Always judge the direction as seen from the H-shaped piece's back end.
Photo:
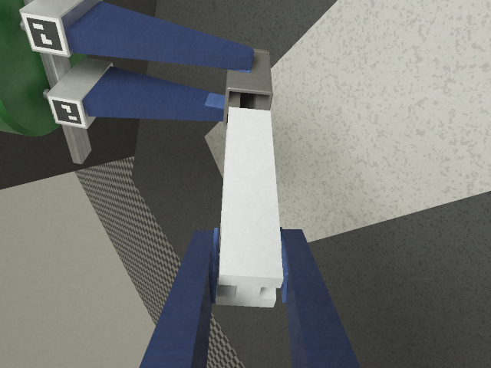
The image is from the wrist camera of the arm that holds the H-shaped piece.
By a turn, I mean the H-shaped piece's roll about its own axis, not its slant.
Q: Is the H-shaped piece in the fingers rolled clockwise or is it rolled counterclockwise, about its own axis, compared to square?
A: clockwise
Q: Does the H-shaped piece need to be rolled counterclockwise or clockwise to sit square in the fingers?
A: counterclockwise
